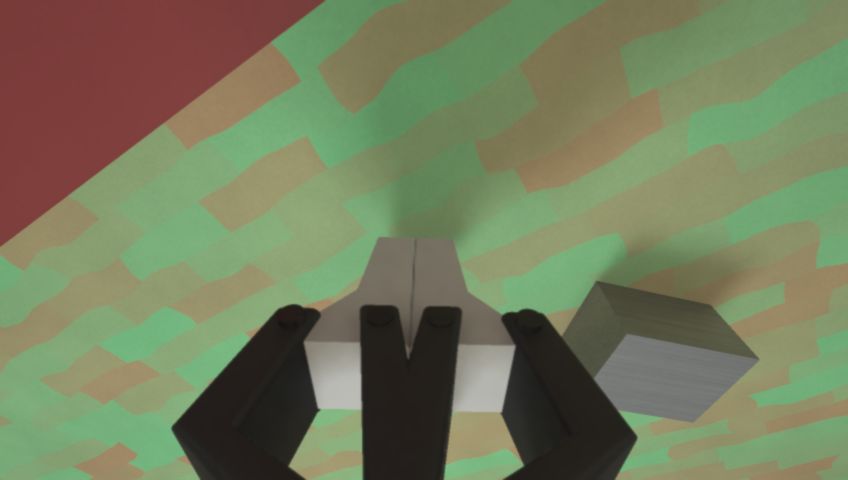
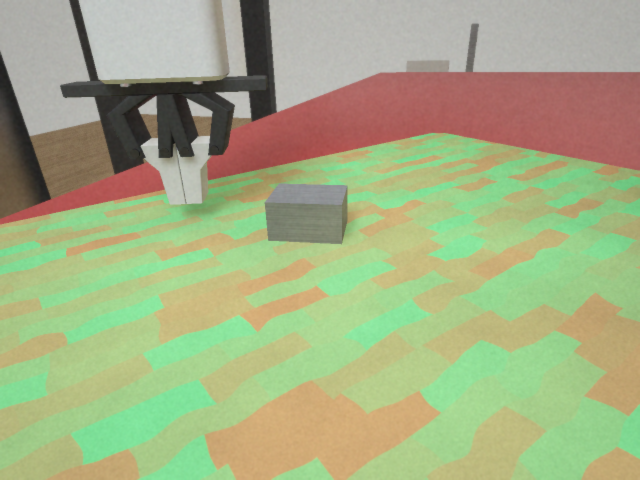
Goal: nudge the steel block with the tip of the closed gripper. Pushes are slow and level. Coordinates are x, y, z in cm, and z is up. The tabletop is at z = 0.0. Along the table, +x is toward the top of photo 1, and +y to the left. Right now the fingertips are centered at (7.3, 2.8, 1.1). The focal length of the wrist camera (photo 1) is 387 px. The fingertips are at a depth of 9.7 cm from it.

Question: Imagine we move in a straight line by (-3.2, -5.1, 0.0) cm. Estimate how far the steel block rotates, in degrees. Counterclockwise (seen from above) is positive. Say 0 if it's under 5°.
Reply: 13

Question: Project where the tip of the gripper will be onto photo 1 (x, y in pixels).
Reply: (589, 356)

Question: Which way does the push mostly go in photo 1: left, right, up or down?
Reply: right

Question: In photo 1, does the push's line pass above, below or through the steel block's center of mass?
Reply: Below it

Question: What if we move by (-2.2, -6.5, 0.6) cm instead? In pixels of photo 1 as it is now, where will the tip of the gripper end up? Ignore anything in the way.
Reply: (660, 348)

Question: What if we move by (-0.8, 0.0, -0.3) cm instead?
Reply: (415, 286)

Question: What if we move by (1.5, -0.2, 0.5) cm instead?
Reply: (423, 228)

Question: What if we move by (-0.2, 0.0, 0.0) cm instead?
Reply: (415, 275)
